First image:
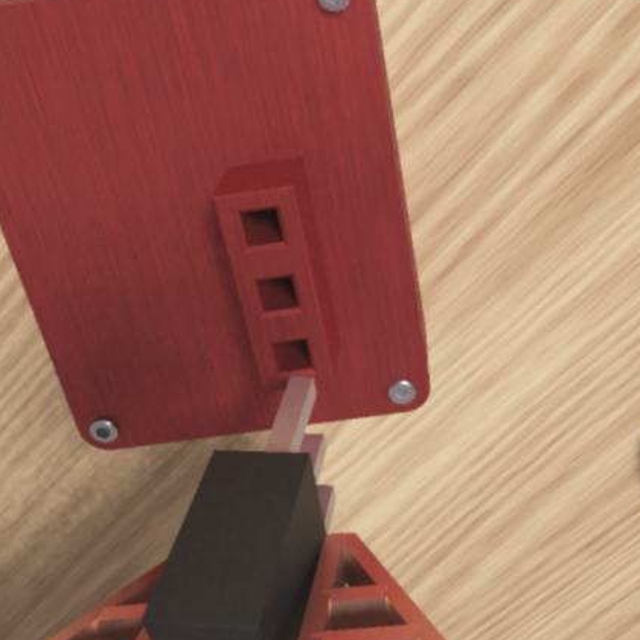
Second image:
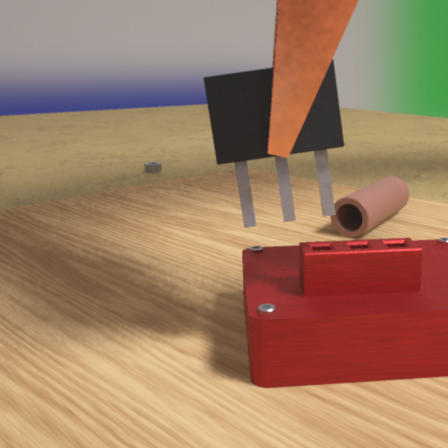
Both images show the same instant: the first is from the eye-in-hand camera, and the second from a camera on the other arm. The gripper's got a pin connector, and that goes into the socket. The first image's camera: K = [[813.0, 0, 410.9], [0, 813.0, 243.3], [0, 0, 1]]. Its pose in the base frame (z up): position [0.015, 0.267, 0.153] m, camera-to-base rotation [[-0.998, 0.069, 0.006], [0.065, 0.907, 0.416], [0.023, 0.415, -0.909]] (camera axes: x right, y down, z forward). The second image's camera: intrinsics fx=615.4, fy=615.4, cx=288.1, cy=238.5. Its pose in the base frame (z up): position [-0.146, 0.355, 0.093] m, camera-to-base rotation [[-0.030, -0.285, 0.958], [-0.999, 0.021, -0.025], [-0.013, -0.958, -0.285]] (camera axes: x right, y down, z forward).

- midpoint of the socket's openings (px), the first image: [277, 296]
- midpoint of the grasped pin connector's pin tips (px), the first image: [314, 441]
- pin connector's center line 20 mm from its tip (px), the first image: [284, 544]
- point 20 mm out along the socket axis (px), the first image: [258, 364]
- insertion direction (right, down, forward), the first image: [-0.02, -0.42, 0.91]
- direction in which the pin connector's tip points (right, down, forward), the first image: [0.11, -0.53, 0.84]
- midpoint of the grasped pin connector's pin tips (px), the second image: [289, 220]
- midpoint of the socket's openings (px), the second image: [359, 245]
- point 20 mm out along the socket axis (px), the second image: [360, 182]
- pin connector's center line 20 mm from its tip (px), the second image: [280, 154]
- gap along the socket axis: 9.6 mm
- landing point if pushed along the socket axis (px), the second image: [290, 251]
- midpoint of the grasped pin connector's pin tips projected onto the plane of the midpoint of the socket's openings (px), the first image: [319, 406]
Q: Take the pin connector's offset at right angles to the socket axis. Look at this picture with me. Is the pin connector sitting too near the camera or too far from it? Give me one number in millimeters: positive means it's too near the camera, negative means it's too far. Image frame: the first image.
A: -19.9 mm
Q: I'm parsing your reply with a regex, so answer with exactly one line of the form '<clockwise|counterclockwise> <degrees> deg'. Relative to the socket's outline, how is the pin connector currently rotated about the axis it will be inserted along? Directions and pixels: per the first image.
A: clockwise 3.7 deg
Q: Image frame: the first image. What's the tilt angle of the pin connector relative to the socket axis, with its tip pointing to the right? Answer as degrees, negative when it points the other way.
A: 6.1
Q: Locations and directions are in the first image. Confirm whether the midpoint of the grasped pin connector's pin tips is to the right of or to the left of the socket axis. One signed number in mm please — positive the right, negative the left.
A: 10.3
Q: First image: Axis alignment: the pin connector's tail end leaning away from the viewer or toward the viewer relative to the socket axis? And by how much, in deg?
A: 9.2 degrees away
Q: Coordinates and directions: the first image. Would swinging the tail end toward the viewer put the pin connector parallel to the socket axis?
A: yes
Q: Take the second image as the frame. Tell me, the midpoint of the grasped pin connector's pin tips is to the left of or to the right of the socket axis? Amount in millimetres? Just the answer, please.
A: 21.5 mm left
